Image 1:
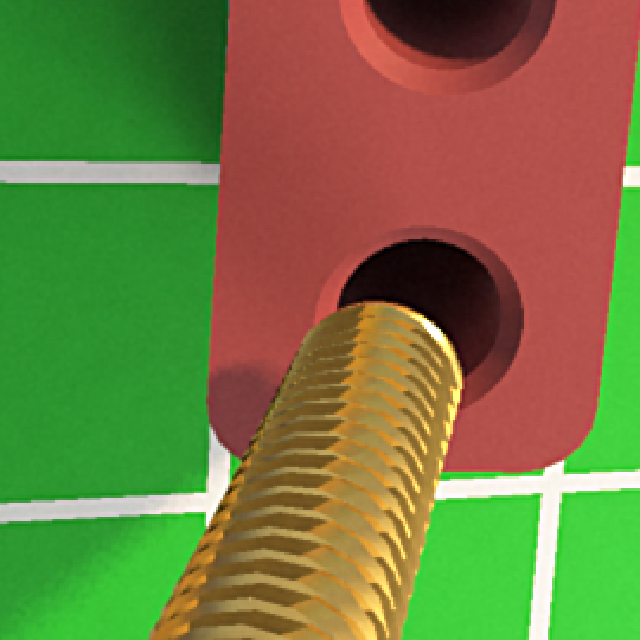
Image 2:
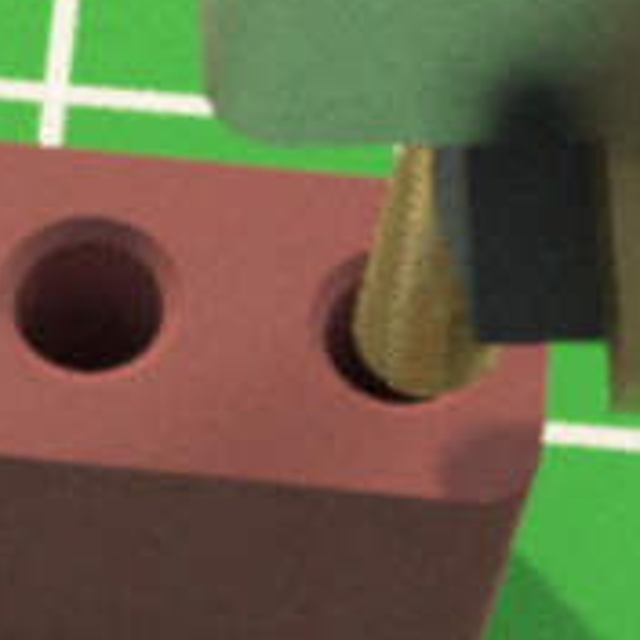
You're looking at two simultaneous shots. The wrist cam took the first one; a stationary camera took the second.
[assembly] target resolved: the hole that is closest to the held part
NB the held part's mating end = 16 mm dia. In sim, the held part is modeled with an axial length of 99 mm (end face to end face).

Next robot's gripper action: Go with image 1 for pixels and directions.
Swing the held part's rear end 10 deg right, pivoting on its tip. Move the held part 4.3 mm right and 1.6 mm closer to the camera. Then push it straight in.
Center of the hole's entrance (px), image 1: (420, 324)
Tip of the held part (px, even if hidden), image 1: (378, 377)
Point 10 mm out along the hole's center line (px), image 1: (424, 367)
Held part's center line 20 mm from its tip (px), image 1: (338, 483)
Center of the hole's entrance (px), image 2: (402, 328)
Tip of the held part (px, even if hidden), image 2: (428, 327)
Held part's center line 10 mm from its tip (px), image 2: (440, 293)
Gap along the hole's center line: 7.5 mm
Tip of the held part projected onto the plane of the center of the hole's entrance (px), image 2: (420, 363)
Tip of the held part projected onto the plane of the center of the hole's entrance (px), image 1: (377, 344)
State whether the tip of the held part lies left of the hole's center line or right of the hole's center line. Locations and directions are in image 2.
Right
